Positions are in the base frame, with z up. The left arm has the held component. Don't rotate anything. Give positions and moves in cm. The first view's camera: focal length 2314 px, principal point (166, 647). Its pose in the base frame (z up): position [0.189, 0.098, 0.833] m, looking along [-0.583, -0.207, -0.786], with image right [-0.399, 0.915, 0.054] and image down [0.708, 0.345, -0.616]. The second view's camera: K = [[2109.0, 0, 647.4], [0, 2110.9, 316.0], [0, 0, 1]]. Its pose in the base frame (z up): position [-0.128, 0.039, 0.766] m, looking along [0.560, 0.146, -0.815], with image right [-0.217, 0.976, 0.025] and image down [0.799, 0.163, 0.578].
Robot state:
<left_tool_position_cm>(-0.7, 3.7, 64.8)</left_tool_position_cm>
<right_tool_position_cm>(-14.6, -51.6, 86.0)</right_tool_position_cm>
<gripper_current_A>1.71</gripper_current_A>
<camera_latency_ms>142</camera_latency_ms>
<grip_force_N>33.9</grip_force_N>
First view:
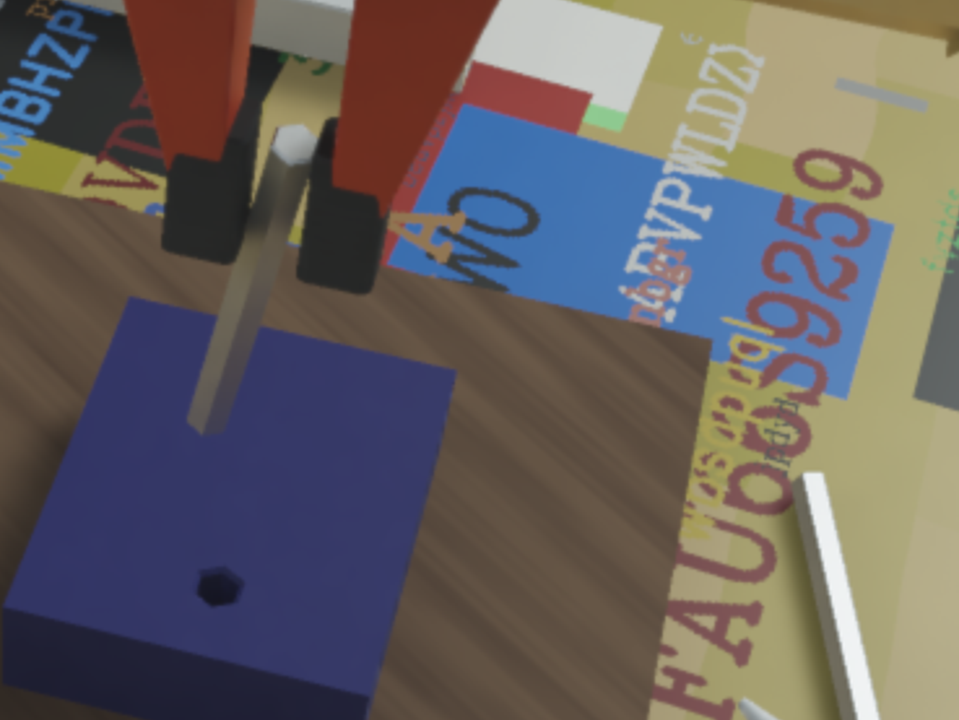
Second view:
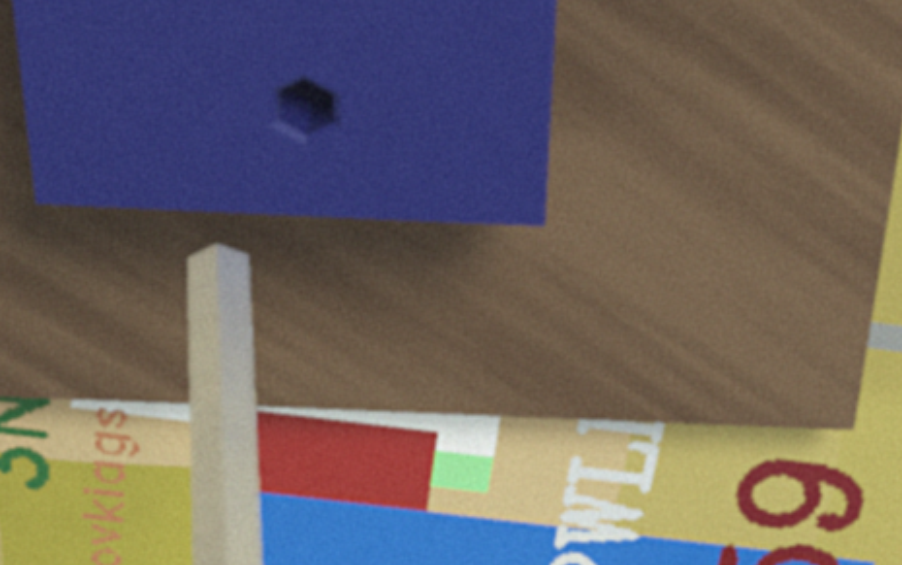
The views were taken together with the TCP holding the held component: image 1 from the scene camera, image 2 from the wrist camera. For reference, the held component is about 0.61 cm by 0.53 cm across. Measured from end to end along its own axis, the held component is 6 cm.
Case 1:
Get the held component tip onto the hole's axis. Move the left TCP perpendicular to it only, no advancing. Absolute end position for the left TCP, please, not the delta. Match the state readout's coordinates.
(-0.6, 4.1, 64.8)

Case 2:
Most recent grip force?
33.9 N

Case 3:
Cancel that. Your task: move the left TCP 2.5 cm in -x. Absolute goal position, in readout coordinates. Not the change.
(-3.2, 3.7, 64.8)
